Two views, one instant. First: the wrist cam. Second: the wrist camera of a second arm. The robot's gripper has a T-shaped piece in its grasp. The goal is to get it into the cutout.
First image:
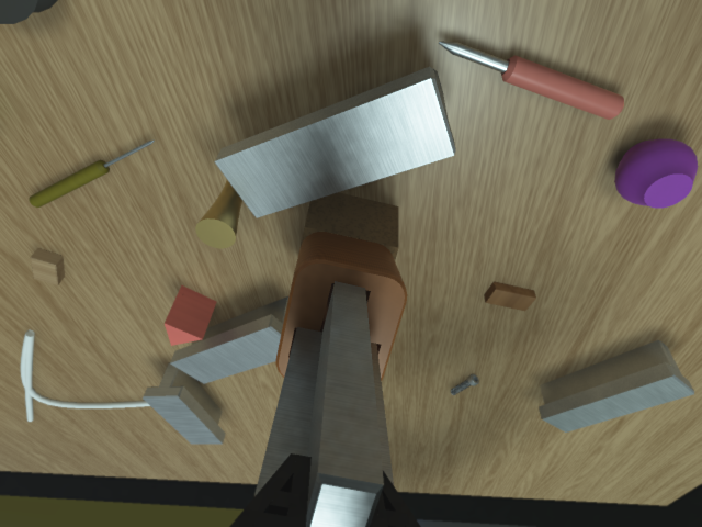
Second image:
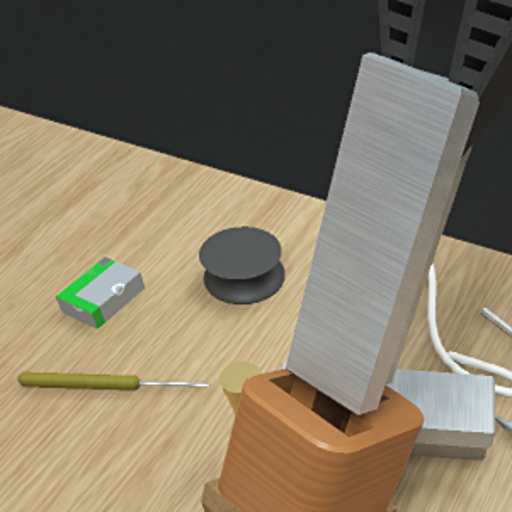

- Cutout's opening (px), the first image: (340, 327)
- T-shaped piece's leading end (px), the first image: (340, 320)
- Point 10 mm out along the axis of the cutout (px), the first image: (341, 339)
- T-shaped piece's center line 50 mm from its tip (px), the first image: (337, 395)
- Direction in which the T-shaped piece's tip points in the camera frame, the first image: [-0.01, -0.33, 0.95]
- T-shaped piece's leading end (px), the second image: (350, 385)
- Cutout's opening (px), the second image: (342, 397)
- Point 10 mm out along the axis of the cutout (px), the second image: (350, 372)
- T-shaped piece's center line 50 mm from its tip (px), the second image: (392, 247)
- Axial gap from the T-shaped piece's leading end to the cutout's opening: 3.2 mm
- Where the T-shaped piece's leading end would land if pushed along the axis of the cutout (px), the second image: (347, 393)
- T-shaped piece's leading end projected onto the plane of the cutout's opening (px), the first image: (340, 317)
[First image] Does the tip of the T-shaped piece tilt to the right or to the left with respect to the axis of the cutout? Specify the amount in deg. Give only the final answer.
Right, 2°
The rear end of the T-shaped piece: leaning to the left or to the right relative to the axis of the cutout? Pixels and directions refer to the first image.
Left
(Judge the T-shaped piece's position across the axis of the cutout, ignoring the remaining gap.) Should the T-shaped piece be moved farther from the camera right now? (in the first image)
Yes
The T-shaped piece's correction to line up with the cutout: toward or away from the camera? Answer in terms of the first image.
Away
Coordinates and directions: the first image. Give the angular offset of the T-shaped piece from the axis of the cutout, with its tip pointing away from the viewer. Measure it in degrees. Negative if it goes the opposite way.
1
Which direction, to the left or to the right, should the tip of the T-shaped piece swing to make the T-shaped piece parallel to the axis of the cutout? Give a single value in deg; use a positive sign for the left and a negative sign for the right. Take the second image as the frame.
2
